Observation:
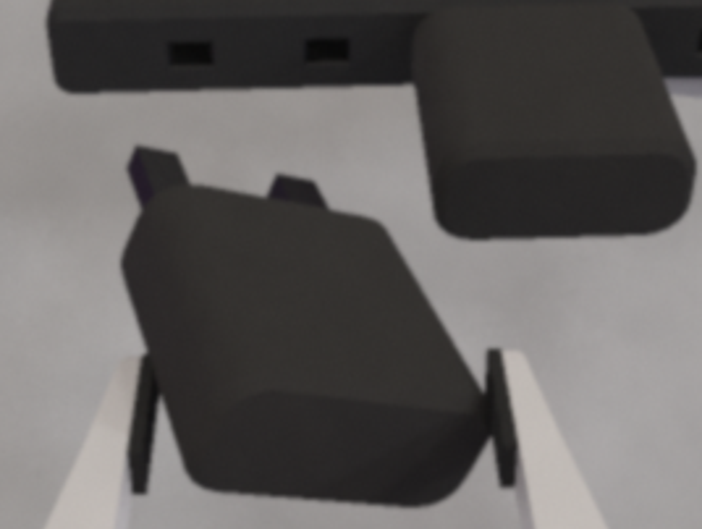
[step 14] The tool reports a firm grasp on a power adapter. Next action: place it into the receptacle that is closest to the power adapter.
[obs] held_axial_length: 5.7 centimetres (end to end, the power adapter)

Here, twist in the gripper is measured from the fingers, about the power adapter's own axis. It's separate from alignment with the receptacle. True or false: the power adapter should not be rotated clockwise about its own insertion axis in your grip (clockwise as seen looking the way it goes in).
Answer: True
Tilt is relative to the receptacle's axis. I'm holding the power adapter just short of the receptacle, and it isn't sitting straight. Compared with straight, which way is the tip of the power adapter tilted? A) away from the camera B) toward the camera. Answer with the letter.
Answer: A
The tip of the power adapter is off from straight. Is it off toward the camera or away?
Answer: away
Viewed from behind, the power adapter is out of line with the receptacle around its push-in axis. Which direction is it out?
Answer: Clockwise
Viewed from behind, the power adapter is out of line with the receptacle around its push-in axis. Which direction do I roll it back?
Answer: Counterclockwise
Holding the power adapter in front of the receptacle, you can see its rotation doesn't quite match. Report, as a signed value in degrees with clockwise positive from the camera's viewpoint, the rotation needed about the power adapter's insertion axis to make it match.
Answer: -26 degrees
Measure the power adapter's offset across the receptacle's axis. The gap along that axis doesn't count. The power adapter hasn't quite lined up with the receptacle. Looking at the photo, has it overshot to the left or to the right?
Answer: It has overshot to the left.
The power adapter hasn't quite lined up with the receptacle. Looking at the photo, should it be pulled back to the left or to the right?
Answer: It should be pulled back to the right.
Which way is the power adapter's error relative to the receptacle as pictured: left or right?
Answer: Left
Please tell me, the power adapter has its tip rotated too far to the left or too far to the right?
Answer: Too far to the left.
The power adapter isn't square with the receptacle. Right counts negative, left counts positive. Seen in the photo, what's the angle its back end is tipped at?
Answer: -16°
